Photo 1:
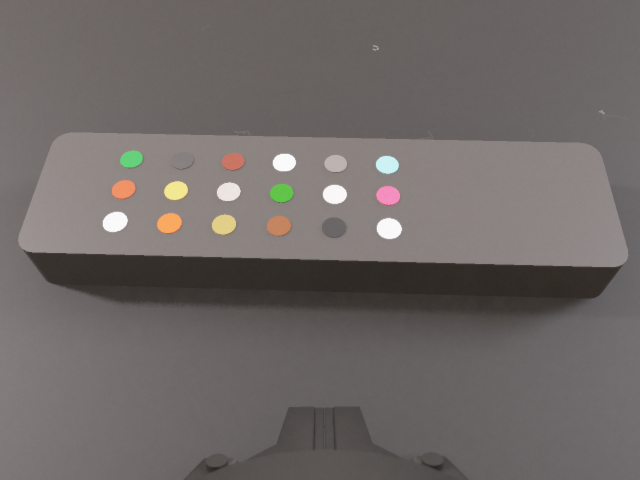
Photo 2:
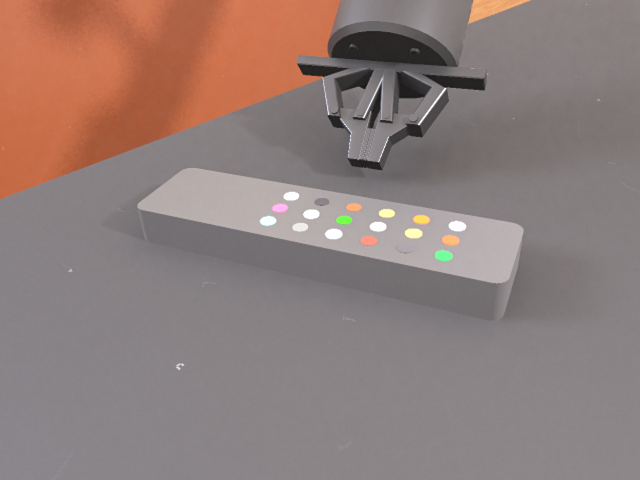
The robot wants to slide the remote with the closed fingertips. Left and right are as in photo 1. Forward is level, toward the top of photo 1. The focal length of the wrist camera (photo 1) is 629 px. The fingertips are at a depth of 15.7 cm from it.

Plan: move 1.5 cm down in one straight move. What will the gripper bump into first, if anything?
The table
